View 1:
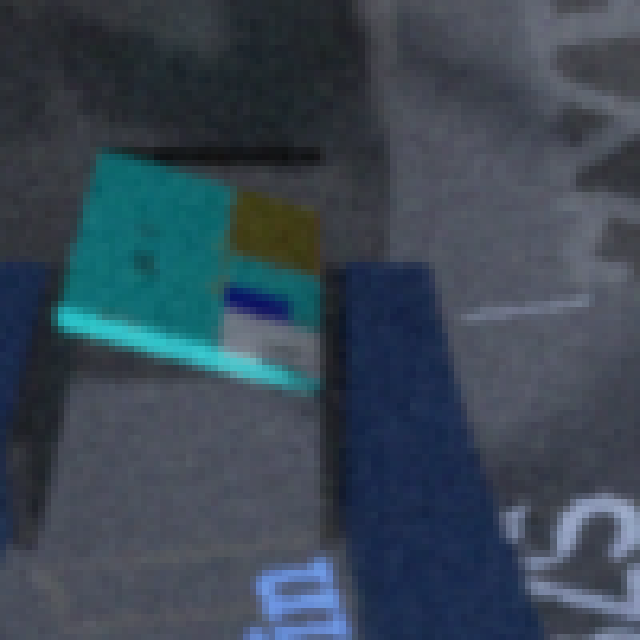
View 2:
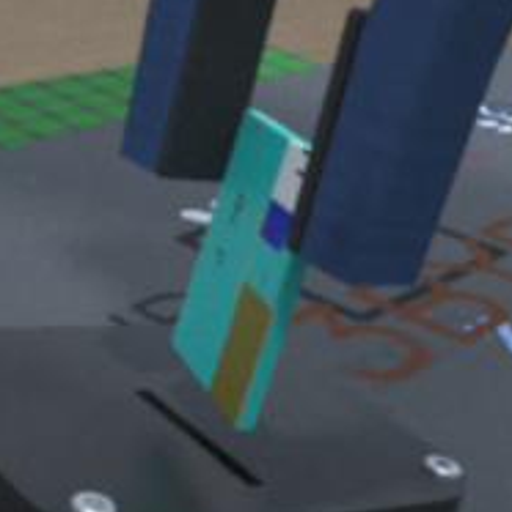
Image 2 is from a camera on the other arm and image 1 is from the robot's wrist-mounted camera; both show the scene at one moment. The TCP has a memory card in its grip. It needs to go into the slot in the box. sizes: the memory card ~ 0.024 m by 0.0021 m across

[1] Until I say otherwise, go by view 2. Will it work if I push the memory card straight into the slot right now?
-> Not yet. Tilt the memory card's tail end 3° to the left, pivoting on its leading end. Turn it 18° anticlockwise, as seen from its tail end. Then push it straight in.
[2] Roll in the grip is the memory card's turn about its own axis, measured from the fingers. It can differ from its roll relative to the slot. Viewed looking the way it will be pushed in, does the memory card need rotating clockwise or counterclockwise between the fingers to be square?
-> counterclockwise
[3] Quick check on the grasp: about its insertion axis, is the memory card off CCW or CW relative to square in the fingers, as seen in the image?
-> CW
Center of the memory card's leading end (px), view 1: (207, 187)
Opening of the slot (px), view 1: (211, 155)
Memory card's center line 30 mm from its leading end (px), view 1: (190, 340)
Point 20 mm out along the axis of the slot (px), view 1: (199, 255)
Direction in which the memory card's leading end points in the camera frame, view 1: [-0.01, -0.36, 0.93]
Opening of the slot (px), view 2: (195, 434)
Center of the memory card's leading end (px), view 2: (208, 384)
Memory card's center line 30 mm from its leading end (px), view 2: (284, 151)
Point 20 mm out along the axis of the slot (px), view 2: (236, 282)
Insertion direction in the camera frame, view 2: [-0.23, 0.95, 0.21]
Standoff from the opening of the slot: 7 mm
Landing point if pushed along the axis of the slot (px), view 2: (195, 434)
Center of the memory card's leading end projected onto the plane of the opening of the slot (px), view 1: (211, 156)
